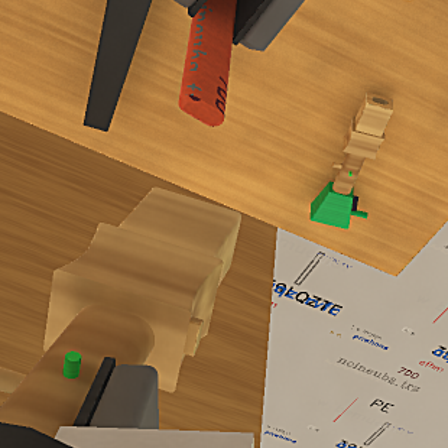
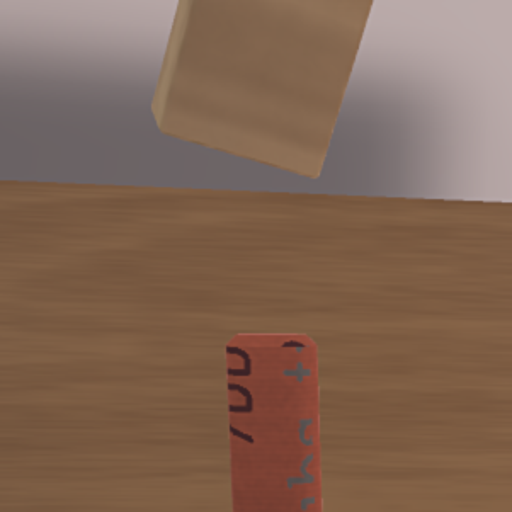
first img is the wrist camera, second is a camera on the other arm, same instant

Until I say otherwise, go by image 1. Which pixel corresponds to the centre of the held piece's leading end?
[192, 227]
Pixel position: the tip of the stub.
[200, 114]
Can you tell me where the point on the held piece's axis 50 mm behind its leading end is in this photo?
[68, 395]
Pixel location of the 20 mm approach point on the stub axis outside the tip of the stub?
[190, 194]
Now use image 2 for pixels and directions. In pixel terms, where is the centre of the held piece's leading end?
[234, 144]
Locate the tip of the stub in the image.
[271, 334]
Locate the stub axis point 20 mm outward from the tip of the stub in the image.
[263, 120]
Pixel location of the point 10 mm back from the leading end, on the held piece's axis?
[262, 46]
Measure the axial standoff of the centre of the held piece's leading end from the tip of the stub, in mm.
18 mm
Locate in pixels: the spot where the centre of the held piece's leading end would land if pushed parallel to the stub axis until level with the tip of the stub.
[241, 328]
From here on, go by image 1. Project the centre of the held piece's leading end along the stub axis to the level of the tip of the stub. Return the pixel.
[201, 154]
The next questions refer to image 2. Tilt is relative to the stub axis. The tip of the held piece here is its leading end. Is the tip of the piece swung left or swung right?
It's swung left.
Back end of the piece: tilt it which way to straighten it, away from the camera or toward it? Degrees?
Away from the camera, 15°
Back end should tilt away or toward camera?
away
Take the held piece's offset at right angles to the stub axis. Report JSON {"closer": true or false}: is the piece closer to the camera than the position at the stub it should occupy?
{"closer": false}
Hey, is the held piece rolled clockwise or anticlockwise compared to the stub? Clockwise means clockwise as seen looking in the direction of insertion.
Anticlockwise
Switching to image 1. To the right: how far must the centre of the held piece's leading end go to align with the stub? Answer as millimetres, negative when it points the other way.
-1
